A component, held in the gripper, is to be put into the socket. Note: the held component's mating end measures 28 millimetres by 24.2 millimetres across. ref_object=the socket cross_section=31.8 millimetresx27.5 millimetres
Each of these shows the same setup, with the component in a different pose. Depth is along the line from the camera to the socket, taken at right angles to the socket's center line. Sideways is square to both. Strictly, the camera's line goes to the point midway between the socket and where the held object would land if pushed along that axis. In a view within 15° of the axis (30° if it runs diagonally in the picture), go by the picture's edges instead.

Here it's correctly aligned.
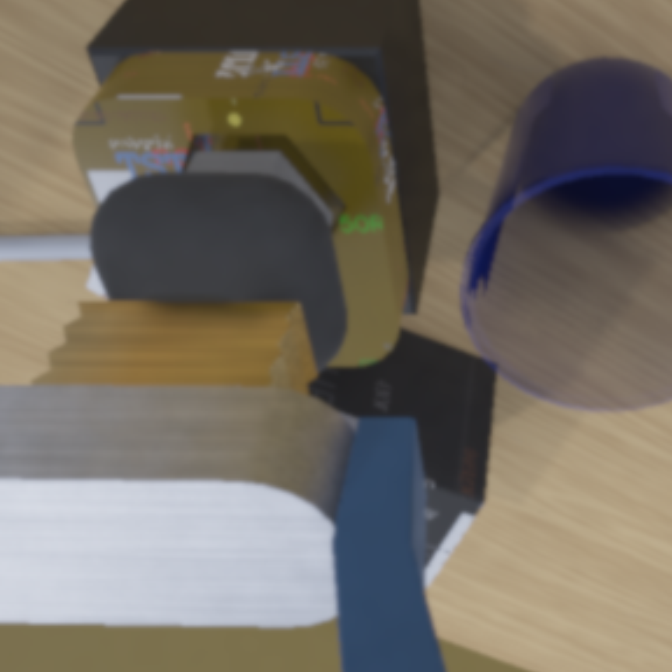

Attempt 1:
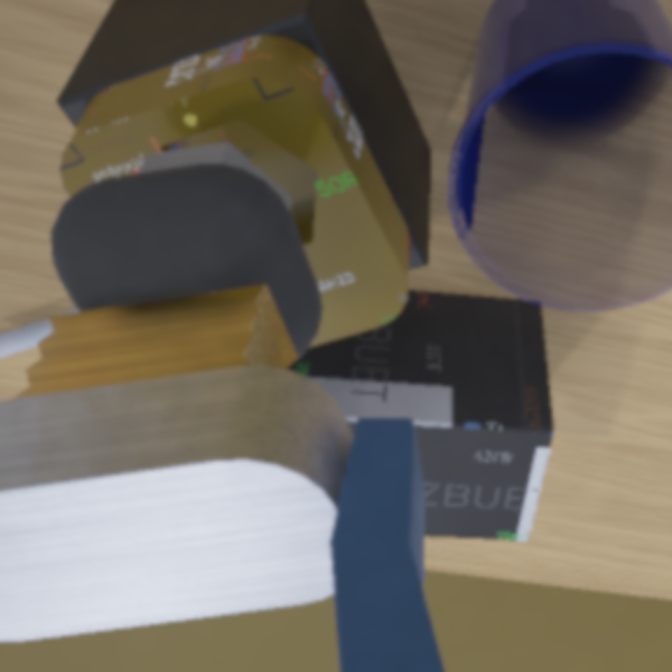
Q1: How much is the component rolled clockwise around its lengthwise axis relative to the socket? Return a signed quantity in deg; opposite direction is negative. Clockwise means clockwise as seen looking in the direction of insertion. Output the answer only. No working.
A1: 10

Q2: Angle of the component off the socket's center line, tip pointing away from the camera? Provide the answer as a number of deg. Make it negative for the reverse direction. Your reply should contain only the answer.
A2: 0

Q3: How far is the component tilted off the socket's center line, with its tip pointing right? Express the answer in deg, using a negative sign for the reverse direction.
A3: 0

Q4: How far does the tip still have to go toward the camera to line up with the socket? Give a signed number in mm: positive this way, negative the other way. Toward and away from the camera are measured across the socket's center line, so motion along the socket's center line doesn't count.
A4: -4.0

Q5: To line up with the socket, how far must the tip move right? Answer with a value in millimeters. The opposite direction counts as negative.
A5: 3.6
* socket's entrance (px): [240, 196]
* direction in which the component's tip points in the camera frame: [-0.07, -0.73, 0.68]

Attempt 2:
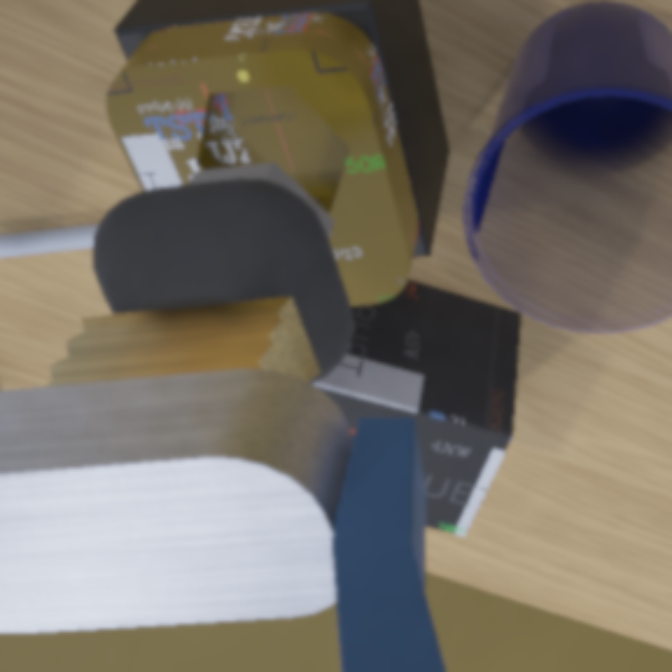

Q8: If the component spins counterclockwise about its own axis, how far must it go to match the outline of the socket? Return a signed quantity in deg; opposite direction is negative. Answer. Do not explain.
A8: -1

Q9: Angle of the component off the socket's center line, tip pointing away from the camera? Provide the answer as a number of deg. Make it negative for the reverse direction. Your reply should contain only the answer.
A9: 2

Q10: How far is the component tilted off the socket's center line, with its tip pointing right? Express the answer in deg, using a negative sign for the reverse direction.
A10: 2

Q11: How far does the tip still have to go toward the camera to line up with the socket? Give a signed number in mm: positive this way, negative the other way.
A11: -2.4

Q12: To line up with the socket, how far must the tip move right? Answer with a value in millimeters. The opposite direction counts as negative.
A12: -2.9
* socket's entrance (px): [272, 156]
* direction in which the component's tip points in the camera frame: [0.03, -0.69, 0.72]

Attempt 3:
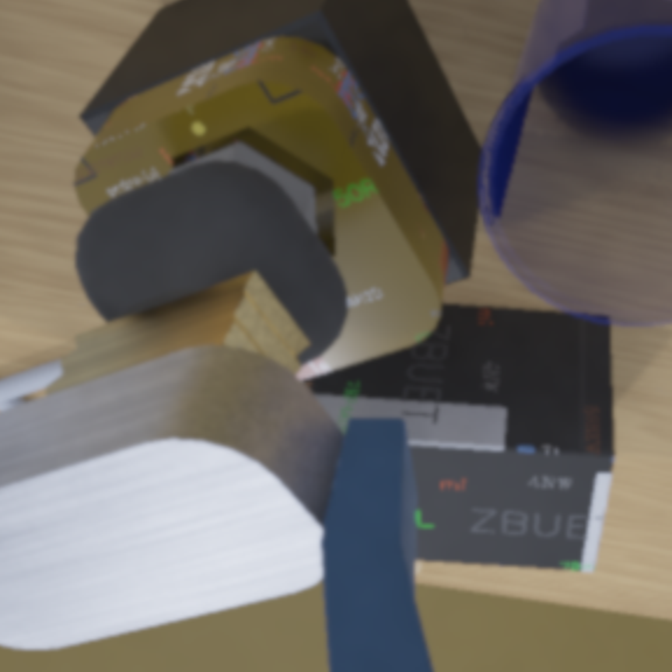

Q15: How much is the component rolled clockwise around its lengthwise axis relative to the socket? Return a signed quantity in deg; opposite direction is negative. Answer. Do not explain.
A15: 0

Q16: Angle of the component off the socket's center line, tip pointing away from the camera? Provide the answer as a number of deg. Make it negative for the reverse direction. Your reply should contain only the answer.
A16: 0

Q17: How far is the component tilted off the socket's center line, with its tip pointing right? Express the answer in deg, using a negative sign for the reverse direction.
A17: 0

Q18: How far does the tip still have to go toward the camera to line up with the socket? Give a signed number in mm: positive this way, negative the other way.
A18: 0.8

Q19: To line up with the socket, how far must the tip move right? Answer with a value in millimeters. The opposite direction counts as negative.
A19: 1.2
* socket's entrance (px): [256, 208]
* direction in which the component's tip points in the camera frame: [0.02, -0.72, 0.69]

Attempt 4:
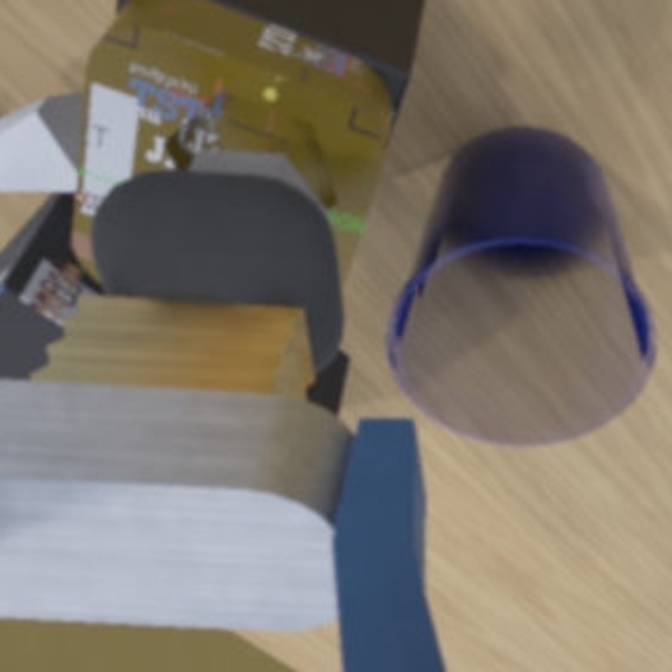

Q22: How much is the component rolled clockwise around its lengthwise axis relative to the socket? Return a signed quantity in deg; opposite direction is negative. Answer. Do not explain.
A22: -20

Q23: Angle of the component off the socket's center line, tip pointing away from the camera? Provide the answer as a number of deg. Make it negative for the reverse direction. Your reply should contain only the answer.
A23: -1

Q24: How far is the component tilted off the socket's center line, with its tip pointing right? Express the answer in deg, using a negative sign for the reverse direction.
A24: 2

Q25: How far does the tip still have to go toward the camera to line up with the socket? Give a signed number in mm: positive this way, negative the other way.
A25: 0.2

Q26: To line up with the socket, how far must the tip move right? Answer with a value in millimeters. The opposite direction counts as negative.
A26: -2.6
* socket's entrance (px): [252, 173]
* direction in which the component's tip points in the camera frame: [0.02, -0.72, 0.69]

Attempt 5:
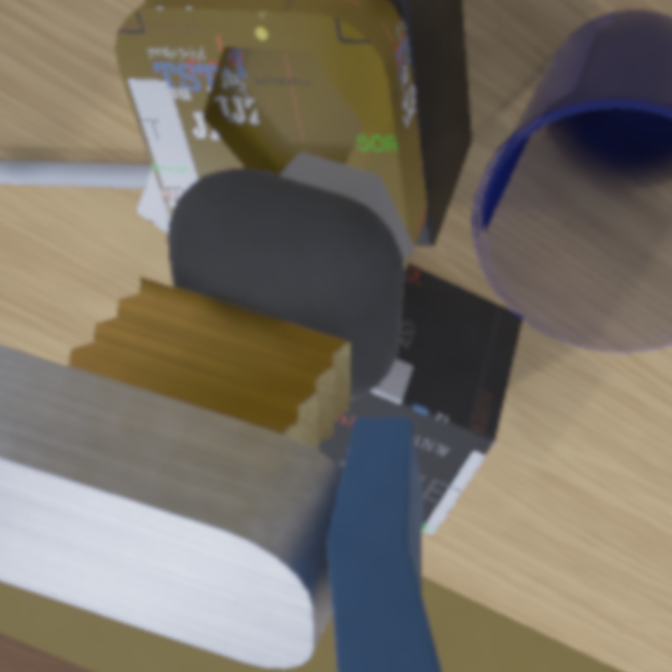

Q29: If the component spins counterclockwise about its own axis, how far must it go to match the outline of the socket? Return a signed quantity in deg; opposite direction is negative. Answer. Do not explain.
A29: 10

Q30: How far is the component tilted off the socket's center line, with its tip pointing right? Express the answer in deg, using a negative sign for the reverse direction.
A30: 7

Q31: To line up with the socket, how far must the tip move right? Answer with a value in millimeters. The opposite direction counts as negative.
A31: -17.5
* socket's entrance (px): [281, 121]
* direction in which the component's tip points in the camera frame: [0.26, -0.69, 0.68]

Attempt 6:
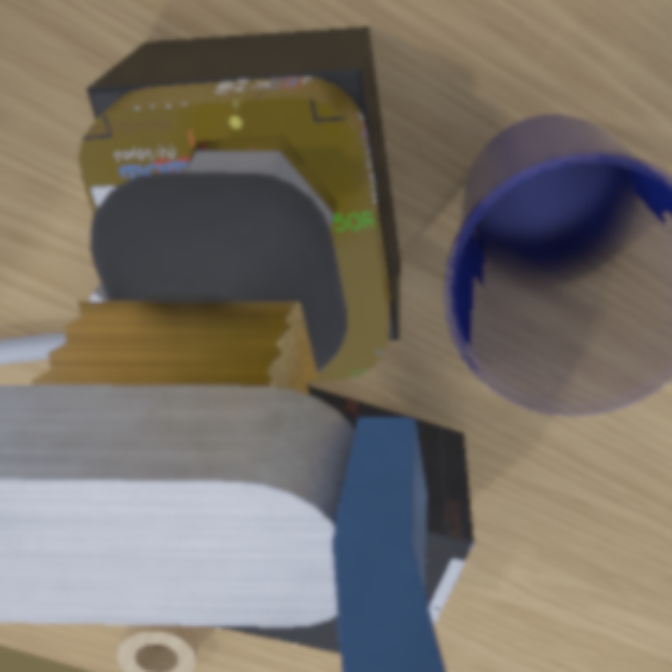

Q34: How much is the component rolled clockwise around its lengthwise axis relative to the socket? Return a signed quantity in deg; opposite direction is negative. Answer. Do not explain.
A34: 1

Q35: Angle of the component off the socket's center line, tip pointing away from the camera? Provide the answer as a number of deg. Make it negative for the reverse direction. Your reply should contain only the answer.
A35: -16

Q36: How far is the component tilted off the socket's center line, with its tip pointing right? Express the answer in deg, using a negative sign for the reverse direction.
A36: 1

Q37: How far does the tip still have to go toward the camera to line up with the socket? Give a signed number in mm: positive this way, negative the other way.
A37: -4.8

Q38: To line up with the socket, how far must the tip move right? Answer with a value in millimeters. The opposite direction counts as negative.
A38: -0.1
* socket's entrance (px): [255, 211]
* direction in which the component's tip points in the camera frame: [0.02, -0.72, 0.69]

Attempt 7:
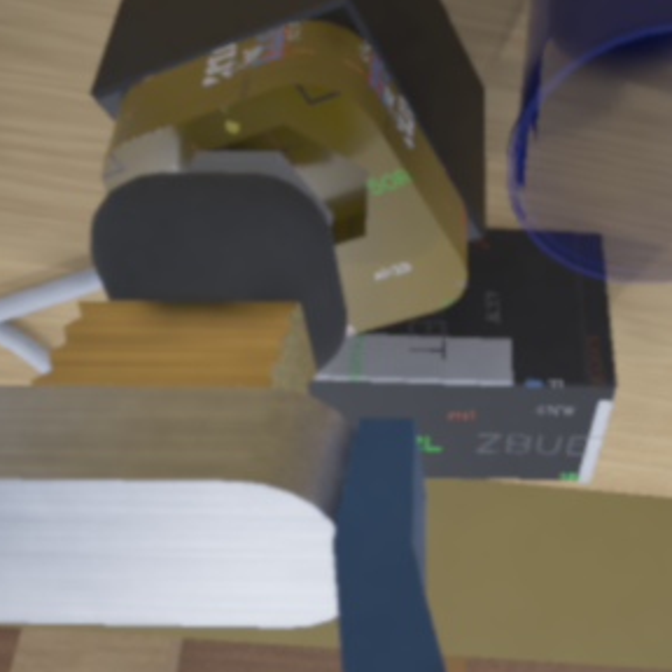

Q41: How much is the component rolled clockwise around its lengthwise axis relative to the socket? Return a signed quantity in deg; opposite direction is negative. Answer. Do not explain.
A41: 19

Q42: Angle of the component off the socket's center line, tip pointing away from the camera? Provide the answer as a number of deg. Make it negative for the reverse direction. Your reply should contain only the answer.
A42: 9

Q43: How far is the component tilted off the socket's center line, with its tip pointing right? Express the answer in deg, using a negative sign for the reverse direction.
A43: 7

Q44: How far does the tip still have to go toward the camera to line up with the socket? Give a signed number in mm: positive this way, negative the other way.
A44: 2.4

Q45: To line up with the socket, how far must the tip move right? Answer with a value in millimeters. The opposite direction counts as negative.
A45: 5.1
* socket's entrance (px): [288, 196]
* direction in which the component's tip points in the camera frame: [0.02, -0.72, 0.69]
